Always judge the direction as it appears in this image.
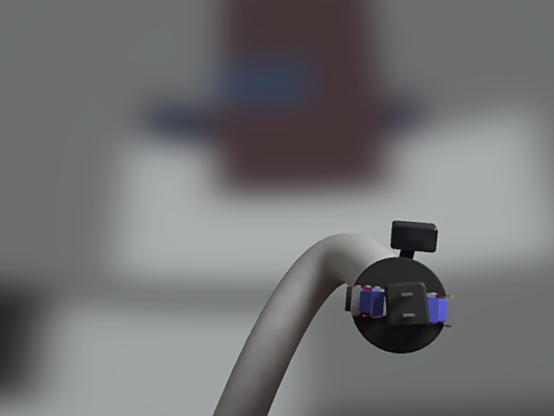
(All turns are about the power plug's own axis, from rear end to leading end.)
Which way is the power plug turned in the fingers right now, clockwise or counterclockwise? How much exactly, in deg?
counterclockwise, 10°
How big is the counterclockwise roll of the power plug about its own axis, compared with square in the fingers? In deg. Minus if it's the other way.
10
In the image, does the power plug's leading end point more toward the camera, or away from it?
toward
